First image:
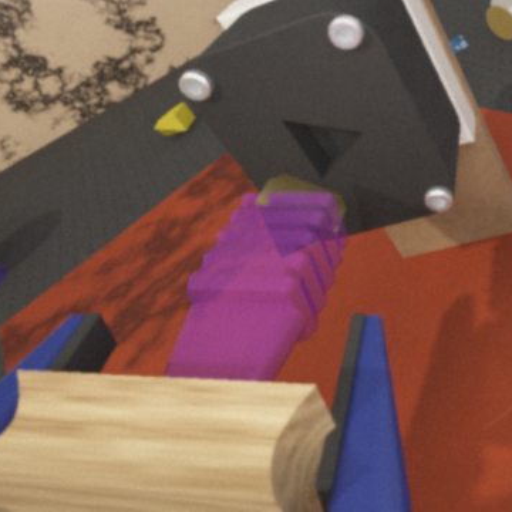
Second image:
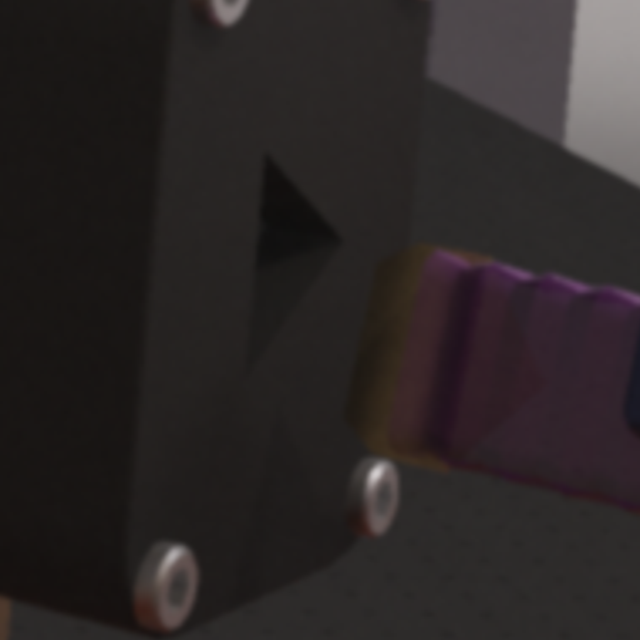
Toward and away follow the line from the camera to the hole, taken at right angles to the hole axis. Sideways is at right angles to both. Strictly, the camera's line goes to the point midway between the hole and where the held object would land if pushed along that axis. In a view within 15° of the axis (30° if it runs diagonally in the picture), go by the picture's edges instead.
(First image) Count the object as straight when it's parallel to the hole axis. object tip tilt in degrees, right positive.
2
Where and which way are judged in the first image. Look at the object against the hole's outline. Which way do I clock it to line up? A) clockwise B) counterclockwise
B
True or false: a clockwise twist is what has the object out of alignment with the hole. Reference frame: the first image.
True
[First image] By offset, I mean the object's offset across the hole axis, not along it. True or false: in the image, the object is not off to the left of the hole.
True
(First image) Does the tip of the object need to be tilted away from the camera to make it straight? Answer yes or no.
yes
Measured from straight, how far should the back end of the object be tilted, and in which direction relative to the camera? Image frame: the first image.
3°, toward the camera
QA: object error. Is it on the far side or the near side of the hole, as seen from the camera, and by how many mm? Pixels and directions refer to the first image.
Far side, 5.5 mm
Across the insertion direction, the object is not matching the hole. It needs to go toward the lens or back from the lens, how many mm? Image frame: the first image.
Toward the lens, 5.5 mm.
